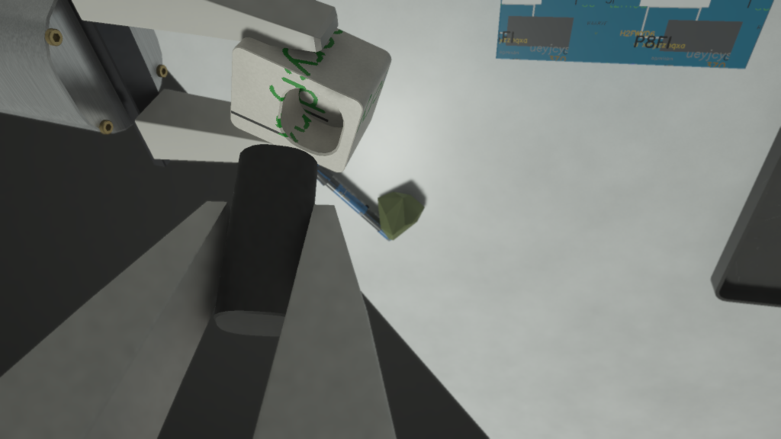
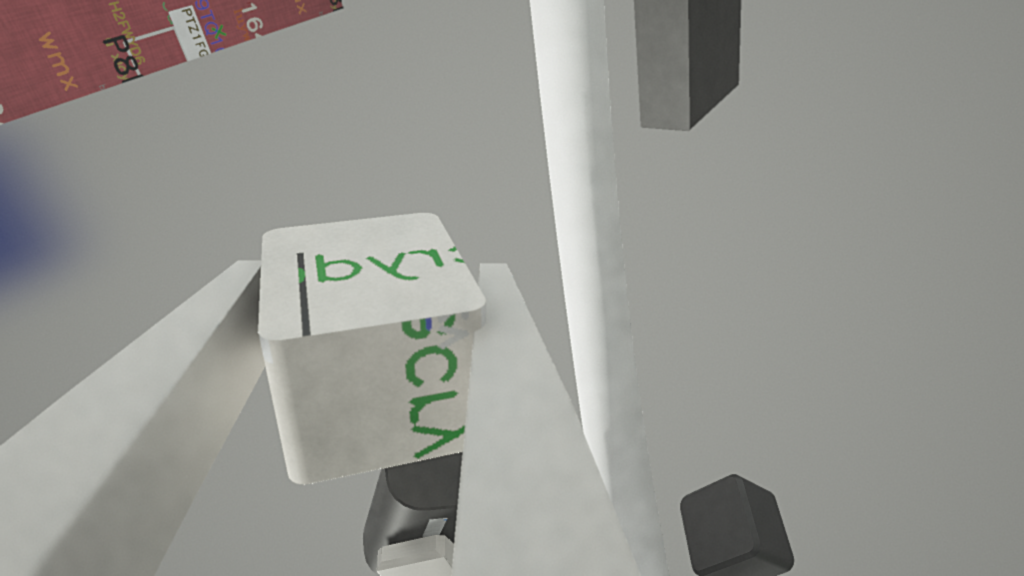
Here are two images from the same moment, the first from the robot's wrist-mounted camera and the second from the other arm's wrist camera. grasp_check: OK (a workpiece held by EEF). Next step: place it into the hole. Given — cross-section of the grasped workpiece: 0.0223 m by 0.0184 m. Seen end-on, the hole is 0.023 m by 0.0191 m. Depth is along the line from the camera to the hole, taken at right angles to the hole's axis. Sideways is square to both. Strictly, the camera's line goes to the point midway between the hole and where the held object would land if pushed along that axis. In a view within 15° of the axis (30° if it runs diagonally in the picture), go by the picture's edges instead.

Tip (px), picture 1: [279, 168]
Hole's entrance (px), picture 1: [310, 123]
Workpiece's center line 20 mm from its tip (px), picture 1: [269, 244]
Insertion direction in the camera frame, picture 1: [0.31, -0.73, 0.61]
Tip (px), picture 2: [436, 467]
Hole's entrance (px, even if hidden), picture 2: [373, 374]
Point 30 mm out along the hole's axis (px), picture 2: [387, 491]
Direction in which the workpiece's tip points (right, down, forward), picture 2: [0.28, -0.68, -0.68]
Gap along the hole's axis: 29.0 mm
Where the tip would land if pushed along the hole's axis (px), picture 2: [429, 357]
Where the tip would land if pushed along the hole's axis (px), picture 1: [325, 99]

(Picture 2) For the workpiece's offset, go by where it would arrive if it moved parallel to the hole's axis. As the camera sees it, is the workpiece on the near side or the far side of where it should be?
the far side

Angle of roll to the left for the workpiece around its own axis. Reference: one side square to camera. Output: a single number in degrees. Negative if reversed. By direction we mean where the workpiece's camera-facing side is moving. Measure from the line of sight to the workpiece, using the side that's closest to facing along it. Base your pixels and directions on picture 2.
-29

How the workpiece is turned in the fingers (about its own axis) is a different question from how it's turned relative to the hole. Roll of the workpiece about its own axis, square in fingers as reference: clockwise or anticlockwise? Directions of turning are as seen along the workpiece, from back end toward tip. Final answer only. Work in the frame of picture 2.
Clockwise

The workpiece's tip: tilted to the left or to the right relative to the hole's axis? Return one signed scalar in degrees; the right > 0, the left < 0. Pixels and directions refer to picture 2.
+12

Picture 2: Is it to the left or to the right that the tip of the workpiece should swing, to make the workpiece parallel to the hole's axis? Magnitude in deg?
12° left

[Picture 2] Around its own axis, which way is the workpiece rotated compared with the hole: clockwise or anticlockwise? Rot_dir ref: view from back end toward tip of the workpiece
Anticlockwise

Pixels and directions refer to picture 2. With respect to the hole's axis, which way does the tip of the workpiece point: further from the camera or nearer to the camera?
Nearer

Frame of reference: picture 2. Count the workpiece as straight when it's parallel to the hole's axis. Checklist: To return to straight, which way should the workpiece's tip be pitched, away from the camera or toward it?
The tip should be pitched 20° away from the camera.

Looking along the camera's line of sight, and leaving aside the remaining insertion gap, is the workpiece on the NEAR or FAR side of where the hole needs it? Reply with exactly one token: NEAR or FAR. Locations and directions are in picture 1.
NEAR

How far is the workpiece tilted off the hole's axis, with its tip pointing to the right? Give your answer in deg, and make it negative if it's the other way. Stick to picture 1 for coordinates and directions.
-23

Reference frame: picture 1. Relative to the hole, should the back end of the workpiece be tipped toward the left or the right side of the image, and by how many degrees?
Toward the left side, 23 degrees
